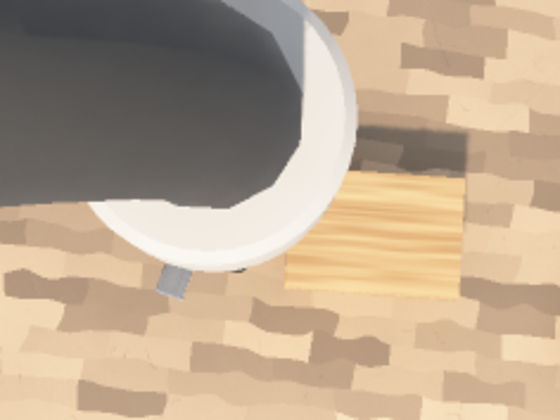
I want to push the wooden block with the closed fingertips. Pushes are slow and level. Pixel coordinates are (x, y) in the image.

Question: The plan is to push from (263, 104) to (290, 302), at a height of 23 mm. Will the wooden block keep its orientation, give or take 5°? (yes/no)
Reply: no
